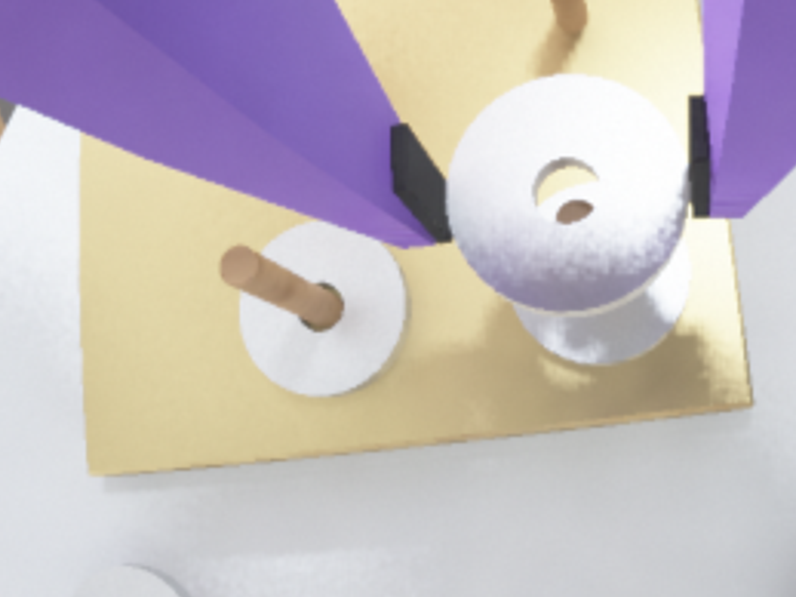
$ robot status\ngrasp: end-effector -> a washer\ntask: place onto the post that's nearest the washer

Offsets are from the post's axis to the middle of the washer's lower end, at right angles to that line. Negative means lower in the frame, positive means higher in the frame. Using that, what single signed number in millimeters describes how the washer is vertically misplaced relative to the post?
+1.1 mm
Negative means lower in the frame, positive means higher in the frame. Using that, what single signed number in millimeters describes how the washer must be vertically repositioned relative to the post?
-1.1 mm
